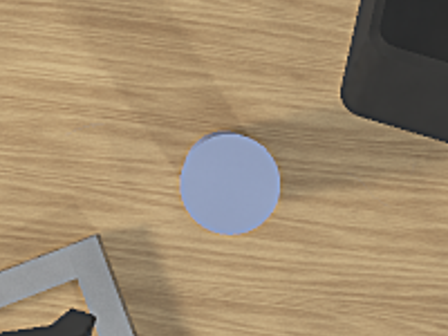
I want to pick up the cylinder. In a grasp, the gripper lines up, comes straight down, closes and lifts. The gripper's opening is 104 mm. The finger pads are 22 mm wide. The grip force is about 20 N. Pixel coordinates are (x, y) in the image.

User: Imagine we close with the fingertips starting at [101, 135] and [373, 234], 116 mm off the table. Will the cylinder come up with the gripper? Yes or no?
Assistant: No
